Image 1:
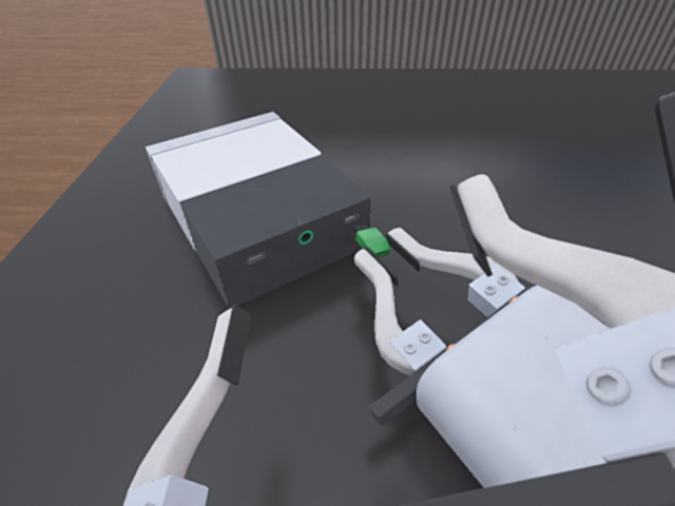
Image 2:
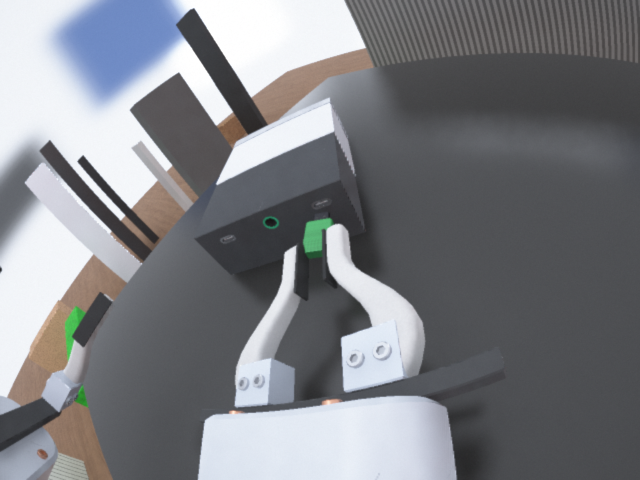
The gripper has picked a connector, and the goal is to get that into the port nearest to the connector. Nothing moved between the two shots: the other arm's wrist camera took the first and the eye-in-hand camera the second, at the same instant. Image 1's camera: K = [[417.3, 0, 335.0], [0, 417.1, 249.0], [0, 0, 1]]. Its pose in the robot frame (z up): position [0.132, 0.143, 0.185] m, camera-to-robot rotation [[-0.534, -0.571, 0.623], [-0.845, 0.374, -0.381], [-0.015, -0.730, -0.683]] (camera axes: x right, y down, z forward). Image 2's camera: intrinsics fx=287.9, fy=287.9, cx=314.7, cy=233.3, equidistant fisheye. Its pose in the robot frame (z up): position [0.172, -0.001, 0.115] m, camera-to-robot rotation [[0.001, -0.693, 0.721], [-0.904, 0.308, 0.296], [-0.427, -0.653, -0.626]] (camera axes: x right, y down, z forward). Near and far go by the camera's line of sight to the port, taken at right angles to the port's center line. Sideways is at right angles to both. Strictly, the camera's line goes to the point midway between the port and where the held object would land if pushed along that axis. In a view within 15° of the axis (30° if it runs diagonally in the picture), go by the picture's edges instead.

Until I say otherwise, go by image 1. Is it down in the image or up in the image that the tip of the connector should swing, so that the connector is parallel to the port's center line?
down

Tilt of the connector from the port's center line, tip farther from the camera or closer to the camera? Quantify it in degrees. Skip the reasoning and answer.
farther, 4°

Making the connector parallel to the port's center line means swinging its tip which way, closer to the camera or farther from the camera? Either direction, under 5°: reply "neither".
neither

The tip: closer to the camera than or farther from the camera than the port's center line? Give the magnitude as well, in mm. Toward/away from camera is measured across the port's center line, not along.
0.0 mm

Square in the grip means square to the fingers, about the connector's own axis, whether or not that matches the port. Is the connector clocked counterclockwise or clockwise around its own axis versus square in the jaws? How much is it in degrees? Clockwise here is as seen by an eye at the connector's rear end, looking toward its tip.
clockwise, 19°
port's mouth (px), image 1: (351, 218)
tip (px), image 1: (359, 226)
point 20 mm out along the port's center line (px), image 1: (371, 237)
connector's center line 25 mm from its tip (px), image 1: (381, 253)
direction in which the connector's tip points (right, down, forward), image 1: [-0.44, -0.61, 0.66]
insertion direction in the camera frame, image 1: [-0.53, -0.57, 0.62]
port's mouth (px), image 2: (321, 203)
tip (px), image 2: (321, 214)
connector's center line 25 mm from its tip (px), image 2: (316, 253)
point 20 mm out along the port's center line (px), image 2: (322, 230)
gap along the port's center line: 8.6 mm
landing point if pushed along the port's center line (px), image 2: (321, 203)
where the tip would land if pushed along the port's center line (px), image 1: (351, 218)

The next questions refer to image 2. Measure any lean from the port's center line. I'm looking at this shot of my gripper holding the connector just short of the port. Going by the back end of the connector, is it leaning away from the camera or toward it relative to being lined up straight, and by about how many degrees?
Away from the camera, 3°
